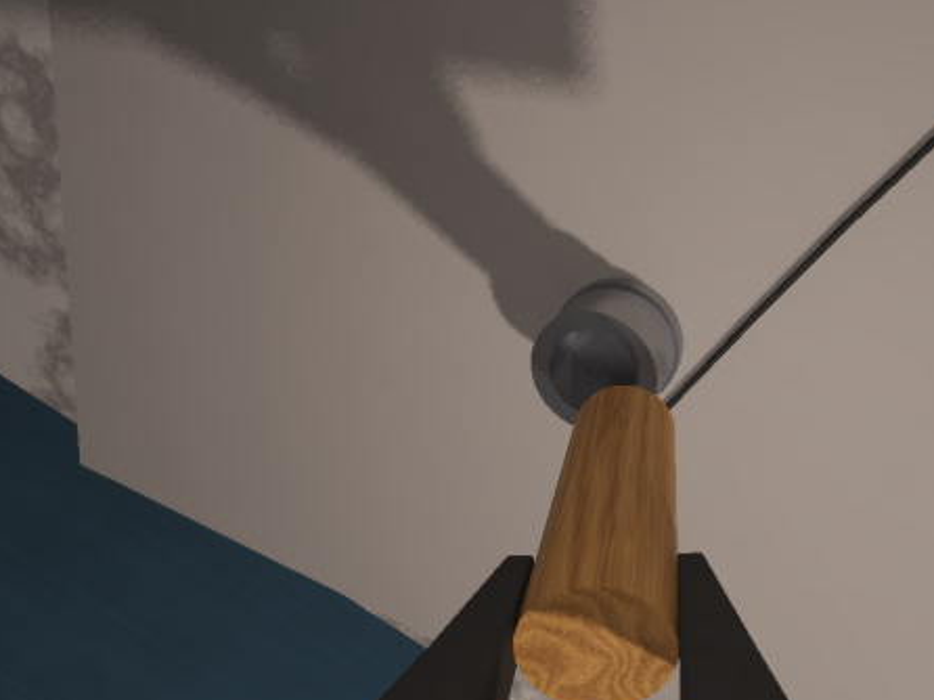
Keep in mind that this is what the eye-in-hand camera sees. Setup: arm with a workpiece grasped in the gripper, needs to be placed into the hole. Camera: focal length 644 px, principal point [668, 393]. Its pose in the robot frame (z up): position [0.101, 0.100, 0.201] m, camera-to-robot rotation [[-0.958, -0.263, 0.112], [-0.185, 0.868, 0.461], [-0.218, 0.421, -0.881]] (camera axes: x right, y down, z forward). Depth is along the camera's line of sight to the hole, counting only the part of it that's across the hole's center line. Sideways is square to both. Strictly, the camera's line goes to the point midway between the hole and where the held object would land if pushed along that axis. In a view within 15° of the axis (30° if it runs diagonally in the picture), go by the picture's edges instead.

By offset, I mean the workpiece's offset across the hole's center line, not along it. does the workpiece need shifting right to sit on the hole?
no
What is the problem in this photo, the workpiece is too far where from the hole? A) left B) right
B
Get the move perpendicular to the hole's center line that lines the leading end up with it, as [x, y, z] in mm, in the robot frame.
[18.6, -3.2, 0.0]
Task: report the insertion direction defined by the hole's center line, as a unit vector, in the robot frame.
[0.00, 0.00, -1.00]
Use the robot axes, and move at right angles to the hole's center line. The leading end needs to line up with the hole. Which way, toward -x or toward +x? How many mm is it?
18.6 mm +x
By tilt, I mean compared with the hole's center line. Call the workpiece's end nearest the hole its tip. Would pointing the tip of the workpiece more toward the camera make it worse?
No
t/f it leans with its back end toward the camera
true
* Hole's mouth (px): [592, 374]
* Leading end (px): [624, 431]
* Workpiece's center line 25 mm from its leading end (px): [619, 476]
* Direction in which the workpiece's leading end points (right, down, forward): [0.00, -0.42, 0.91]
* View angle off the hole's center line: 31°
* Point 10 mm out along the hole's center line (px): [582, 386]
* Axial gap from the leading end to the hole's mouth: 23.5 mm
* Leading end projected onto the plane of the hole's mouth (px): [644, 397]
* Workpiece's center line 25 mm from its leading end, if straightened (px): [598, 475]
